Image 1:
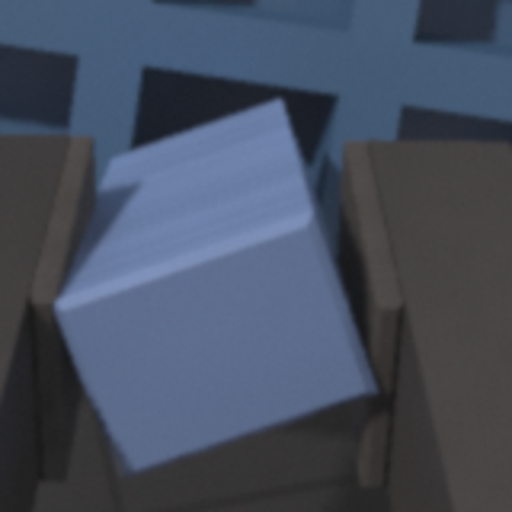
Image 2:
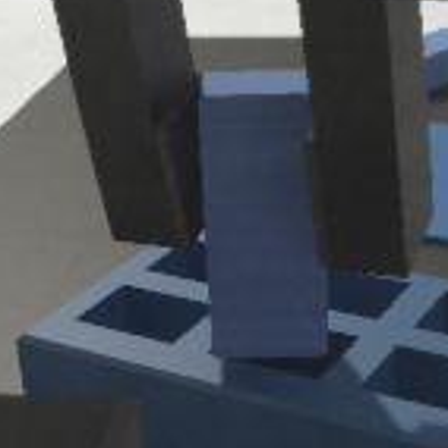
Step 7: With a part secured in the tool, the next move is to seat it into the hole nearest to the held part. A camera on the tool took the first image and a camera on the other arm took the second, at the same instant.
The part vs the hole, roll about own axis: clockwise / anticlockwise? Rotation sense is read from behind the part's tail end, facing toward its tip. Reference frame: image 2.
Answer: anticlockwise

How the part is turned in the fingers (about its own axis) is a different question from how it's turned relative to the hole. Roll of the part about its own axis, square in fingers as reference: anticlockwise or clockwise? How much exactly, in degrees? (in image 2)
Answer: 21 degrees anticlockwise

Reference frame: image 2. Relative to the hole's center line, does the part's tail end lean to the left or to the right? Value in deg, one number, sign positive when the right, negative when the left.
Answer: 0

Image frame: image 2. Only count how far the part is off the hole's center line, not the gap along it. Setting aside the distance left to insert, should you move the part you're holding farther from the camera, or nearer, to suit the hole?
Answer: Farther
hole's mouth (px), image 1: (229, 153)
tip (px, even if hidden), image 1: (218, 186)
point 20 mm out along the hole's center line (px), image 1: (230, 199)
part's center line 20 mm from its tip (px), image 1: (217, 239)
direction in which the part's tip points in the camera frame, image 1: [0.00, -0.12, 0.99]
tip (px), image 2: (270, 339)
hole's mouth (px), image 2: (284, 344)
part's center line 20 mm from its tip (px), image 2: (266, 235)
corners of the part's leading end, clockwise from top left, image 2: (220, 324), (321, 321), (324, 356), (217, 359)
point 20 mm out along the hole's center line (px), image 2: (280, 242)
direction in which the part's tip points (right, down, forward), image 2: [0.00, 0.89, 0.45]
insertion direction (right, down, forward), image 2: [0.00, 0.89, 0.45]
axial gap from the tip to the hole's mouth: 2.5 mm
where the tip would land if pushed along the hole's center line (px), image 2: (271, 352)
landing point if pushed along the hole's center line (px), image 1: (218, 181)
